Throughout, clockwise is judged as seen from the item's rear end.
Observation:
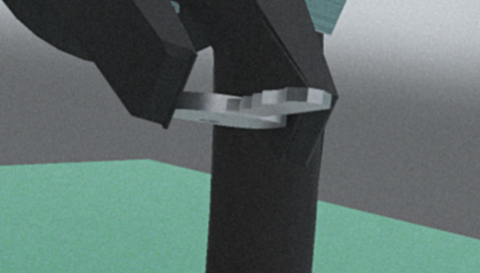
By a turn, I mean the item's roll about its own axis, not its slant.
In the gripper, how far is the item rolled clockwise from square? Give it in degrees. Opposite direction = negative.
+8
